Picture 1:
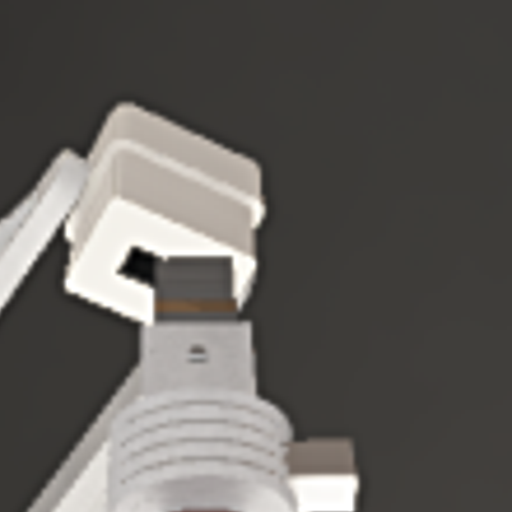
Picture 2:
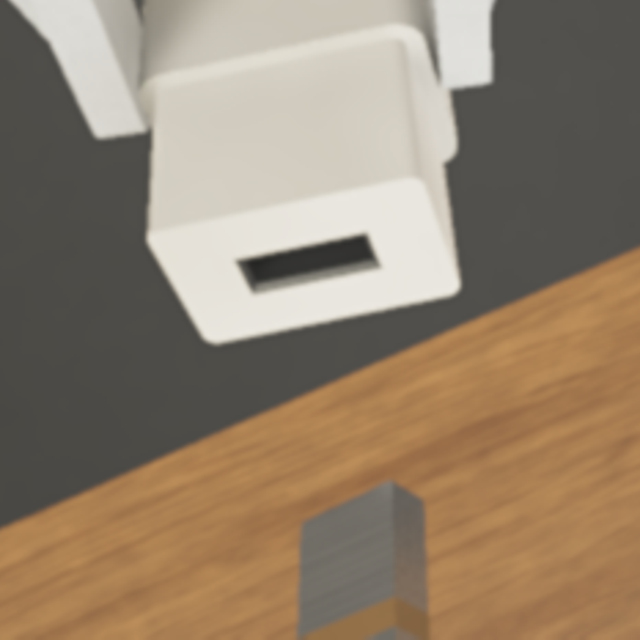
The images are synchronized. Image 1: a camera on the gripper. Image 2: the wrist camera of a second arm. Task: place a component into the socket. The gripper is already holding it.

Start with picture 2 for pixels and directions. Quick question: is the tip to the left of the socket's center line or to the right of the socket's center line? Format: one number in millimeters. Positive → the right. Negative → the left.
3.0
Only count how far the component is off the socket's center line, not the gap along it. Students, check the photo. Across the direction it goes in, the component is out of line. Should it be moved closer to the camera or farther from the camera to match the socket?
Closer
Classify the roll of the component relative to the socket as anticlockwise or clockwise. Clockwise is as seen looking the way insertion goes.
Anticlockwise
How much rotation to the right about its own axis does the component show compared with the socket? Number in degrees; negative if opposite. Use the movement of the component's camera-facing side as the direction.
-28
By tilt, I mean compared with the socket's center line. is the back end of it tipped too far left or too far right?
left
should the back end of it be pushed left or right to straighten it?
right
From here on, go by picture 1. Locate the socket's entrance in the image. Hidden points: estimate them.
x=160, y=274
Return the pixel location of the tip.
x=194, y=268
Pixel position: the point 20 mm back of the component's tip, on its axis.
x=197, y=375
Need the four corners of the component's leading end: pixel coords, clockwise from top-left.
x=157, y=257, x=230, y=256, x=230, y=279, x=157, y=281
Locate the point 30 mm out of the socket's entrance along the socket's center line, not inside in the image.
x=153, y=411
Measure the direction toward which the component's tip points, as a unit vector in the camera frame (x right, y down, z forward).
[-0.03, -0.58, 0.81]
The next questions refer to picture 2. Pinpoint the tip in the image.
x=362, y=509
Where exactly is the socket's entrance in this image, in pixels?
x=308, y=264
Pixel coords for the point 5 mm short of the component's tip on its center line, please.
x=362, y=573
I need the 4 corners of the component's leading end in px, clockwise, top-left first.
x=303, y=521, x=391, y=480, x=421, y=498, x=334, y=538
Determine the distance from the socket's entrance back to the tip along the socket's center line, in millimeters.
15.2
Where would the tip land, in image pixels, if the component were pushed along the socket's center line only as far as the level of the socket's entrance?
x=350, y=337
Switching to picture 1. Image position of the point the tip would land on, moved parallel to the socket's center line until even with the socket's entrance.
x=194, y=208
